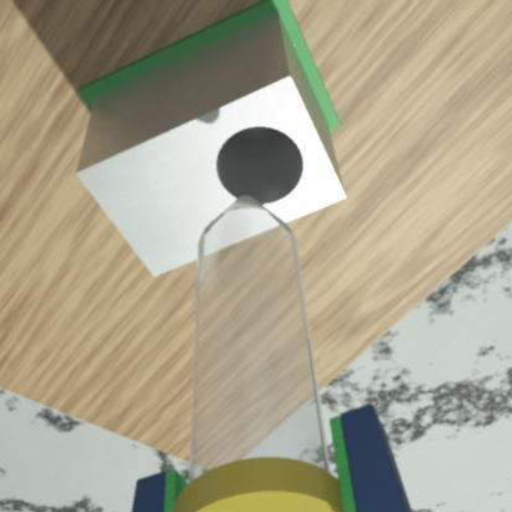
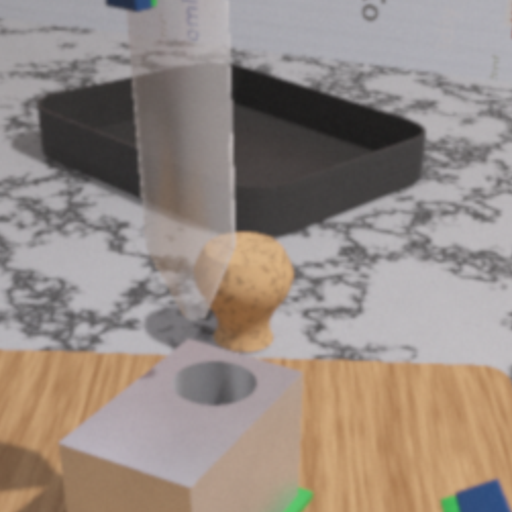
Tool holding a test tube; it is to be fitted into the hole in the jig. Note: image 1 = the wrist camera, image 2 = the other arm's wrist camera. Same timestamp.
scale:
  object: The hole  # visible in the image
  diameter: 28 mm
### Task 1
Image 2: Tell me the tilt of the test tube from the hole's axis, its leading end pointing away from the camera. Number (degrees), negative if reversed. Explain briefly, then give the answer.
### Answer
If it were straight, the test tube would be seen about 62° from end-on
It's seen about 63° from end-on
Its rear end leans 63 - 62 = 1° further from the camera, so its leading end points nearer to the camera
=> -1
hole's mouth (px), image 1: (260, 166)
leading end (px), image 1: (245, 205)
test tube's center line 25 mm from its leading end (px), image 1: (248, 254)
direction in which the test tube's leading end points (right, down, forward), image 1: [-0.11, -0.66, 0.74]
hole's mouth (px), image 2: (214, 382)
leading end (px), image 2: (195, 315)
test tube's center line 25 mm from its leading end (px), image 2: (190, 241)
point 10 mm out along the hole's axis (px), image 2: (214, 356)
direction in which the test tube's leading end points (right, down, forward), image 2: [-0.05, 0.84, 0.54]
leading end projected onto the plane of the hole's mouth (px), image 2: (197, 384)
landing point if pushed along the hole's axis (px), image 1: (242, 160)
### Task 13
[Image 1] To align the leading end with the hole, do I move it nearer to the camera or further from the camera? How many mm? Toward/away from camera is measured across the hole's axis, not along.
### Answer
2.6 mm further
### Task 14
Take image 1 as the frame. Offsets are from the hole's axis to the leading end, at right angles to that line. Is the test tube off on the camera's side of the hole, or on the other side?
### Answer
the camera's side
